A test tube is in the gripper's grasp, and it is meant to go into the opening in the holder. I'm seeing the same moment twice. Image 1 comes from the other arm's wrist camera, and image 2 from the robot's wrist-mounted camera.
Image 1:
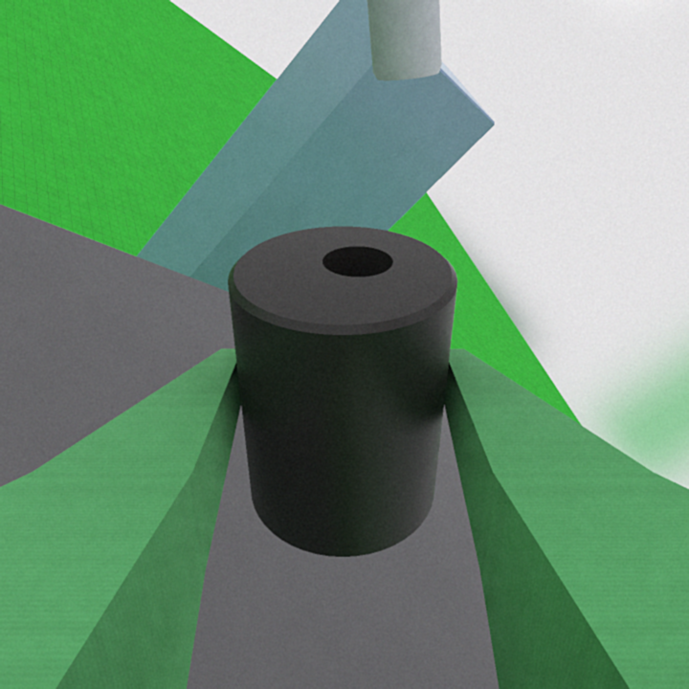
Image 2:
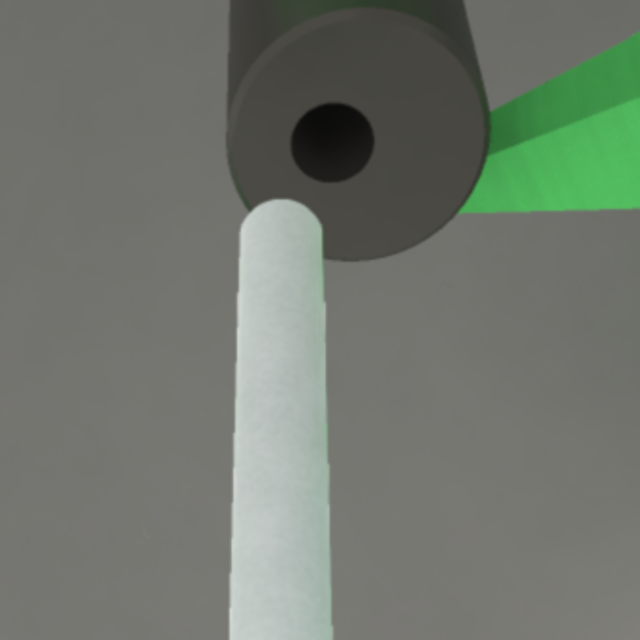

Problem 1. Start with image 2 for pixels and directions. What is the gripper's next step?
Swing the test tube's rear end 7.8 degrees closer to the camera, pivoting on its tip. Move the test tube 6.9 mm right and 4.2 mm farther from the camera. Then push it straight in.
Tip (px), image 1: (407, 75)
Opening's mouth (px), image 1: (357, 260)
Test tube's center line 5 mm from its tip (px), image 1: (405, 36)
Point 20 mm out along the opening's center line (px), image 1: (359, 131)
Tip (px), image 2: (281, 230)
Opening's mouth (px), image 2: (332, 143)
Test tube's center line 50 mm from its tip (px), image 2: (280, 579)
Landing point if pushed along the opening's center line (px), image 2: (278, 117)
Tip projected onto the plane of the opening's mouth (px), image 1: (398, 249)
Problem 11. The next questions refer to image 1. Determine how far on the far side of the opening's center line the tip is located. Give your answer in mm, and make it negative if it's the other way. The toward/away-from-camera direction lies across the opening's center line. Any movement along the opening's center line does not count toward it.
4.8
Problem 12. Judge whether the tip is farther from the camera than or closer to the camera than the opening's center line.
Farther
